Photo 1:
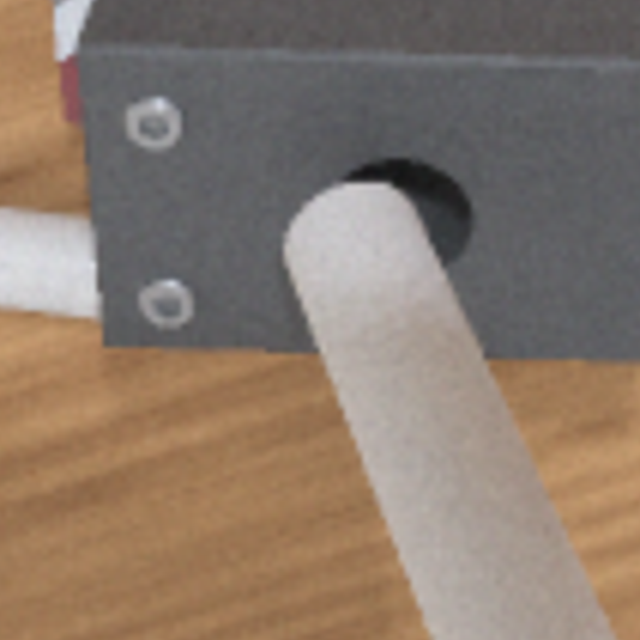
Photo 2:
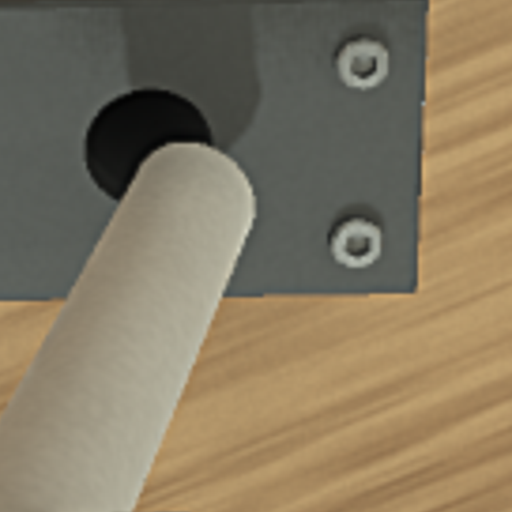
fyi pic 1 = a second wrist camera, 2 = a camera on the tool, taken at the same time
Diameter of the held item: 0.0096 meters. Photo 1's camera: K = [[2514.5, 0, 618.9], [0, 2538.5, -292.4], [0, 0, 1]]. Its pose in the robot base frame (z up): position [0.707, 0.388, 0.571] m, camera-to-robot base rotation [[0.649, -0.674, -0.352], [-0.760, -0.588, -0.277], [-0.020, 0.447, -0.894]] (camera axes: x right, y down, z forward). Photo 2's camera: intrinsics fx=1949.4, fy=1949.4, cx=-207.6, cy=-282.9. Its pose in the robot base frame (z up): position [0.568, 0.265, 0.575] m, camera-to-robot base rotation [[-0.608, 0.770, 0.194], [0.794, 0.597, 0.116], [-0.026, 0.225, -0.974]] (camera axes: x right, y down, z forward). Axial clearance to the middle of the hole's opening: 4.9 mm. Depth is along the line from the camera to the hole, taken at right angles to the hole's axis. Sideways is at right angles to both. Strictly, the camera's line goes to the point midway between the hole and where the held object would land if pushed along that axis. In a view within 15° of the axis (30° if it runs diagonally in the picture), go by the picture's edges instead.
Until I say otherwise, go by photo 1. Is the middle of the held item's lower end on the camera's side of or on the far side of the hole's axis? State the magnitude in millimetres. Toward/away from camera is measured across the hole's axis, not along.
1.6 mm to the camera's side
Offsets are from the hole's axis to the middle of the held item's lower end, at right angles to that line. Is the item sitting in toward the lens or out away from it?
in
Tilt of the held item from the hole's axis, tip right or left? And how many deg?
21° left
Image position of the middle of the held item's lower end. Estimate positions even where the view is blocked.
[351, 238]
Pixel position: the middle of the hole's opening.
[400, 219]
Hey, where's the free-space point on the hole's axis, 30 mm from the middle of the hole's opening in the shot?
[352, 528]
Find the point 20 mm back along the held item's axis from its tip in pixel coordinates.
[434, 431]
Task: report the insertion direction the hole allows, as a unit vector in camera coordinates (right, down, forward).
[0.02, -0.45, 0.89]
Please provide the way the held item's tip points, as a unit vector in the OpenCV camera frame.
[-0.35, -0.43, 0.83]
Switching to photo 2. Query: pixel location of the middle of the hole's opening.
[148, 148]
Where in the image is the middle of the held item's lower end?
[193, 198]
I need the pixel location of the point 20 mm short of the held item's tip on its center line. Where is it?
[134, 320]
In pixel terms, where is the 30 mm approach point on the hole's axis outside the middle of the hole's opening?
[215, 344]
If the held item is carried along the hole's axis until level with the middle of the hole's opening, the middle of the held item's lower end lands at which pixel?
[183, 170]
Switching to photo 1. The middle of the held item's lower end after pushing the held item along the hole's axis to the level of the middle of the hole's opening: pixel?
[359, 194]
